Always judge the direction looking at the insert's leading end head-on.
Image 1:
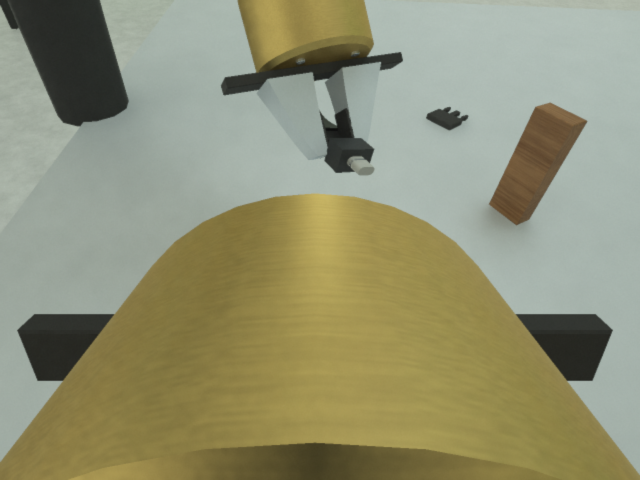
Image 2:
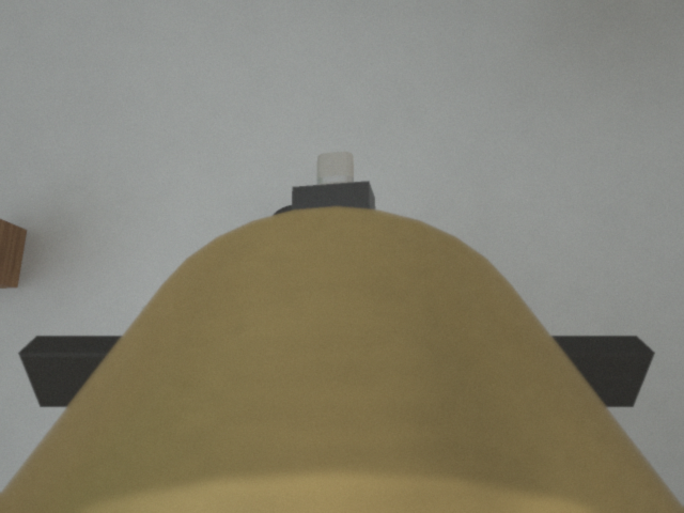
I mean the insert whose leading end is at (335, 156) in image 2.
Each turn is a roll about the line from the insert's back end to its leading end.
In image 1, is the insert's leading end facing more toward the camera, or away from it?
toward

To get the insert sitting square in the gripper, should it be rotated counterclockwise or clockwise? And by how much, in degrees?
12 degrees counterclockwise
